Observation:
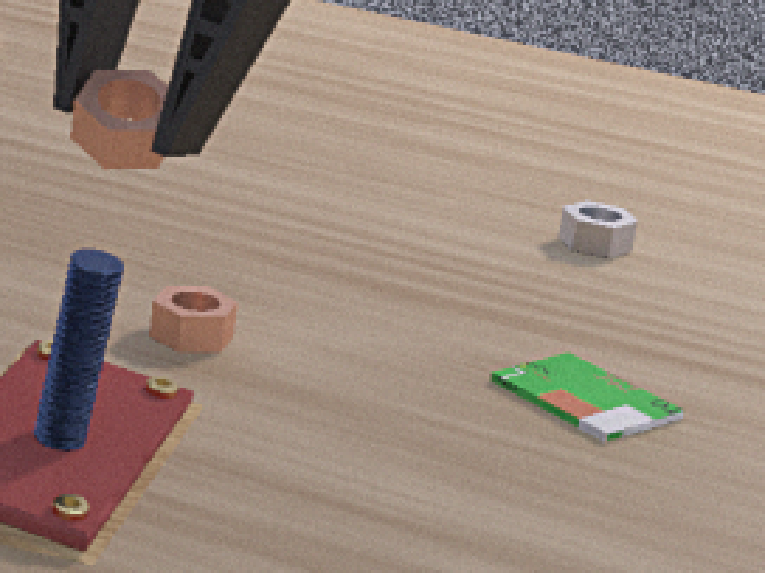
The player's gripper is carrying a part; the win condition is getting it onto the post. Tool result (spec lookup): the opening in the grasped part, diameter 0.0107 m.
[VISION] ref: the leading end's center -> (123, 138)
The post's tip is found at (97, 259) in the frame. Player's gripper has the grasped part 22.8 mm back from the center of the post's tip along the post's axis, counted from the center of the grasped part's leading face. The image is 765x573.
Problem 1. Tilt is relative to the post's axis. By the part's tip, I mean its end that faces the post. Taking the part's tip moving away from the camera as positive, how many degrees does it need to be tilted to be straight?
-20.2°
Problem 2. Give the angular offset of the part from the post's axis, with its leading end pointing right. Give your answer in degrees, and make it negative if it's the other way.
2.8
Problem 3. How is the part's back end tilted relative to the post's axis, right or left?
Left
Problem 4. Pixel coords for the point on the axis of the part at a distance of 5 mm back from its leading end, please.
(127, 116)
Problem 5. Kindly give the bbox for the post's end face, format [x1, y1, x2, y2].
[70, 248, 124, 271]
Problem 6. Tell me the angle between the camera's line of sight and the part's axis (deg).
50.4°
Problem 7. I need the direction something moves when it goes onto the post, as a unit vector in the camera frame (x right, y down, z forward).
[-0.20, 0.89, 0.42]
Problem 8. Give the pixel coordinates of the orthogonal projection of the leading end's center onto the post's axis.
(123, 138)
